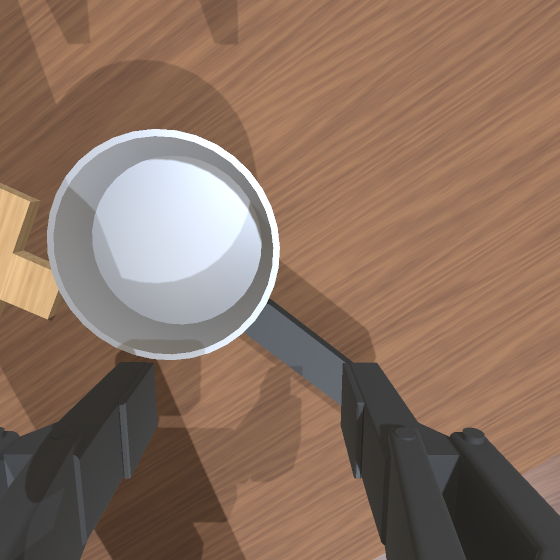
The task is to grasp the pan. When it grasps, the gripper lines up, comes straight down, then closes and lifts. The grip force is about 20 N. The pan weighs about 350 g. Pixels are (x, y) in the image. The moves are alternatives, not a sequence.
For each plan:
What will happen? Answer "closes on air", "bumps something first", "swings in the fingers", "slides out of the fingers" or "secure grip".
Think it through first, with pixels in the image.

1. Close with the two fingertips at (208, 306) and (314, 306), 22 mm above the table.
Way in: clear.
The fingers overlap it by 14 mm from their tips.
Width at the pads: 40 mm
Once gripped, the pads press on it about 20° from head-on.
Weight: about 350 g
Center of mass: (185, 254), 54 mm horizontally from the middle of where it's gripped
That's more twist than the pads can resist.
Answer: swings in the fingers

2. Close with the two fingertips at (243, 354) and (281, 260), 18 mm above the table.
Way in: a finger hits the pan at (277, 264).
Answer: bumps something first
